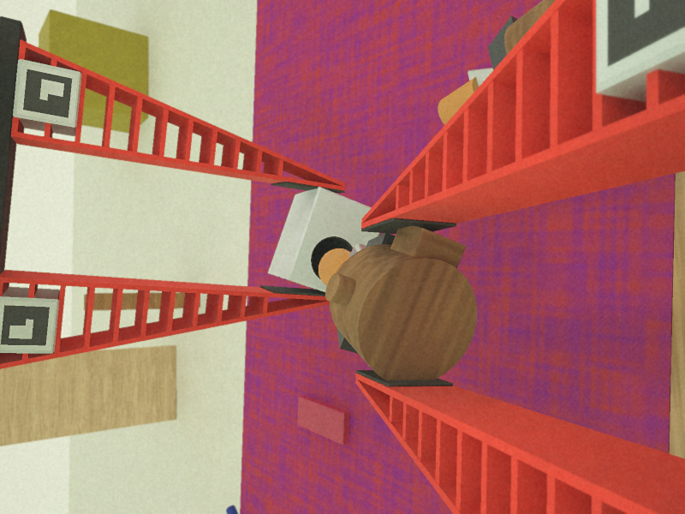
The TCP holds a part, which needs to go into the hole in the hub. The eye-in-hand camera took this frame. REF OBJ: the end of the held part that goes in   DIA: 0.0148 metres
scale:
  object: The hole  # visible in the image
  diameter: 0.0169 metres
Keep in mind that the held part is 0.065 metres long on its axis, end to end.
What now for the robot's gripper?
Tilt the part's tail end 9° up in the image and 3° toward the camera, pivoting on its tip. Shift the part 3 mm up in the image and 2 mm away from the camera. Then slide it straight in.
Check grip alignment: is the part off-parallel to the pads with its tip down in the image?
No
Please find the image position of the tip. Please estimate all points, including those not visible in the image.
(337, 268)
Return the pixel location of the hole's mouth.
(333, 260)
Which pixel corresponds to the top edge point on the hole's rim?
(336, 238)
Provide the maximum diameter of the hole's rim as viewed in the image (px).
44 px
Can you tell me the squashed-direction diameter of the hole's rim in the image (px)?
42 px
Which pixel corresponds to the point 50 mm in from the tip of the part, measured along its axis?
(394, 306)
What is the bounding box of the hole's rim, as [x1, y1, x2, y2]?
[312, 238, 354, 281]
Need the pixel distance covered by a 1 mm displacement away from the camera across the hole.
2.5
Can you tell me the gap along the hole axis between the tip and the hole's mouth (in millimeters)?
12 mm
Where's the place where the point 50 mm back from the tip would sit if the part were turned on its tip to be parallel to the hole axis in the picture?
(391, 276)
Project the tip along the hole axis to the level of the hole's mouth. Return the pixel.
(328, 266)
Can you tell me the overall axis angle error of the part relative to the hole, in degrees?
10°
